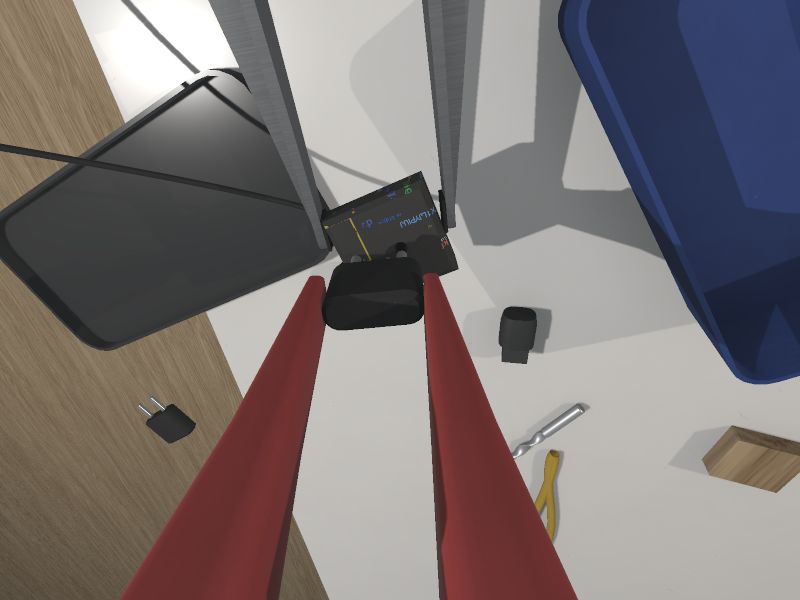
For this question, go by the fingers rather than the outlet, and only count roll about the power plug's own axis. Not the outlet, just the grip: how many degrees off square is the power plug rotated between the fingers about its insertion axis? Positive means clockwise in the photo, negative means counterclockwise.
-5°
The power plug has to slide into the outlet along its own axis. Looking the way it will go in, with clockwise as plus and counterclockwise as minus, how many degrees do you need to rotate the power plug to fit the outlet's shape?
-17°
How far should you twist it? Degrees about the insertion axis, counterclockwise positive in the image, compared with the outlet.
+17
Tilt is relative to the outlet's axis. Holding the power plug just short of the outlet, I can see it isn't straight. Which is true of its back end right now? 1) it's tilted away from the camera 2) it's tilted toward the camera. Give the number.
1
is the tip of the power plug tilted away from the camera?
no
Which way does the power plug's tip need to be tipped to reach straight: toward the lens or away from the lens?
Away from the lens, by 2°.
